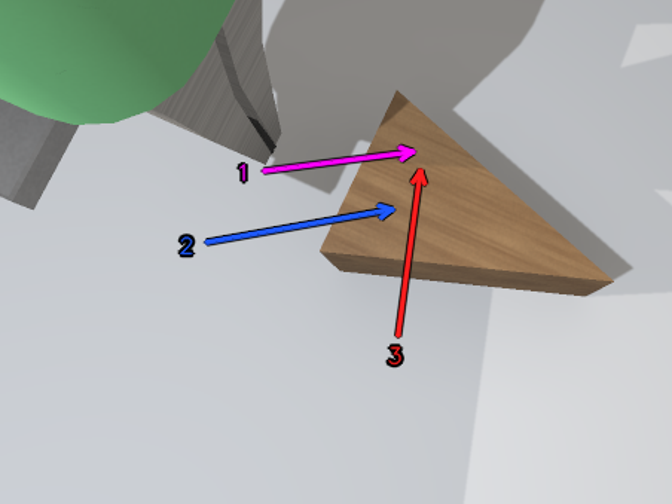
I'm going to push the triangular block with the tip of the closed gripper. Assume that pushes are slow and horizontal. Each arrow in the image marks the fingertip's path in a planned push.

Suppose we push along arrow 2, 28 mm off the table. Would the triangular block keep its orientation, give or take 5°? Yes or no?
Yes
